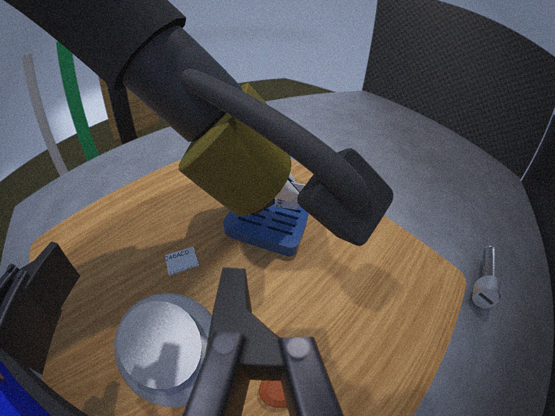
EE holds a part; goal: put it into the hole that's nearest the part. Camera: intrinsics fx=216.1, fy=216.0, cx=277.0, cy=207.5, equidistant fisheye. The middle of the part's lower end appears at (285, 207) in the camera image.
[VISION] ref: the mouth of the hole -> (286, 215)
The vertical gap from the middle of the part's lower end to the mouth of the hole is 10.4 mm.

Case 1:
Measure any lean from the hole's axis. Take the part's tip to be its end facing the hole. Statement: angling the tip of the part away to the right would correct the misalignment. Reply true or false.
true
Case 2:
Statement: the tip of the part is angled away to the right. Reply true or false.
false
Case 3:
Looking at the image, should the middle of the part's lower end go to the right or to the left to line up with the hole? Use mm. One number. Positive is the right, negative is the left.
2.0
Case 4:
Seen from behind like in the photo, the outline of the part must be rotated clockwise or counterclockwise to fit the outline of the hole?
clockwise
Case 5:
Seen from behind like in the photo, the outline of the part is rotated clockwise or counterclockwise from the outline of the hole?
counterclockwise
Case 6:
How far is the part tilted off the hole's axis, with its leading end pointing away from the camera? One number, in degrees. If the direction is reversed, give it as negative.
-3.6
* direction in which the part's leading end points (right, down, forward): [-0.25, 0.73, 0.64]
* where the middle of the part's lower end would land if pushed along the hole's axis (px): (284, 214)
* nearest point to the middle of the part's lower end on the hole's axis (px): (287, 208)
